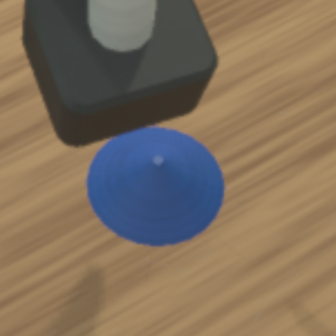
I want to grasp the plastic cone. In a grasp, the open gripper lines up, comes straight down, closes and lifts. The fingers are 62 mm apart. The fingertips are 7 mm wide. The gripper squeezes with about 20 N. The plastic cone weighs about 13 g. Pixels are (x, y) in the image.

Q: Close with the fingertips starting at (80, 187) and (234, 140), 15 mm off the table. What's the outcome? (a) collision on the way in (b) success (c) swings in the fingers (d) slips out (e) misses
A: d
